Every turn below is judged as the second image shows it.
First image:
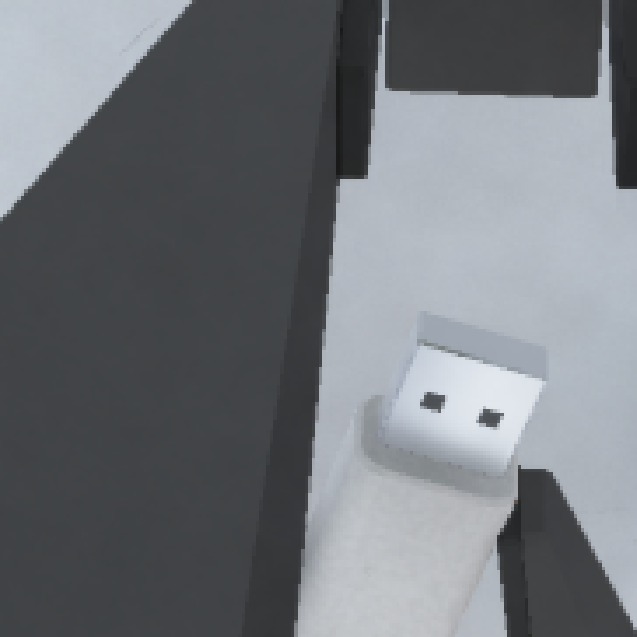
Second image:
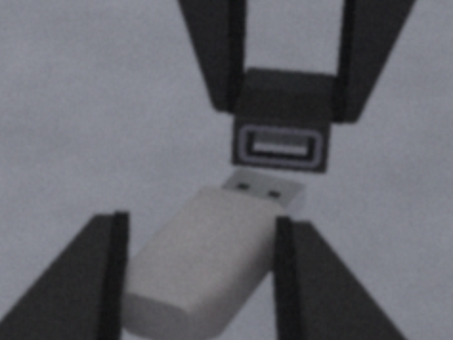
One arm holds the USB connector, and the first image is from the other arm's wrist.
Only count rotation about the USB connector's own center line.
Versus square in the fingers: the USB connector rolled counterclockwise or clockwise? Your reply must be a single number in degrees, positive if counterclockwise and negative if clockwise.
0
